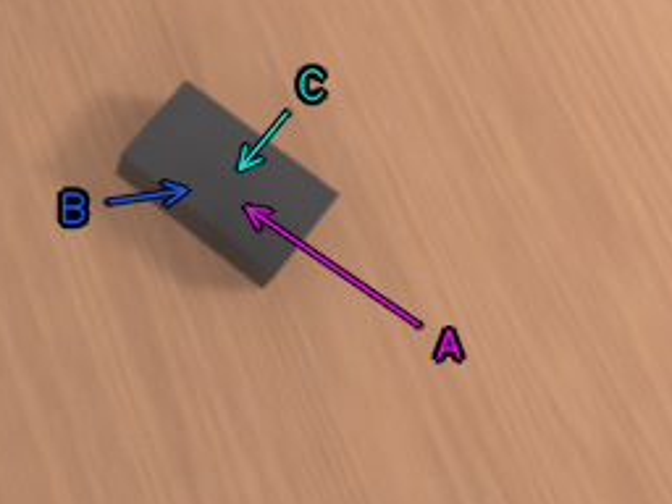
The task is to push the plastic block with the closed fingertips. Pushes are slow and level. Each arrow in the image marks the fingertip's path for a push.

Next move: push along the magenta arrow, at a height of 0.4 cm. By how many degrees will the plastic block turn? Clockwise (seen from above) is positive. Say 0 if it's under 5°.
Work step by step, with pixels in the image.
The push goes from (419, 325) to (247, 207).
In the image, it goes mostly left.
The center of mass is at (224, 183). Projected to the push's height, it's at (220, 189).
The push's line passes through the center of mass.
Pushing left, through the center of mass, slides it with almost no turn.
Answer: 0
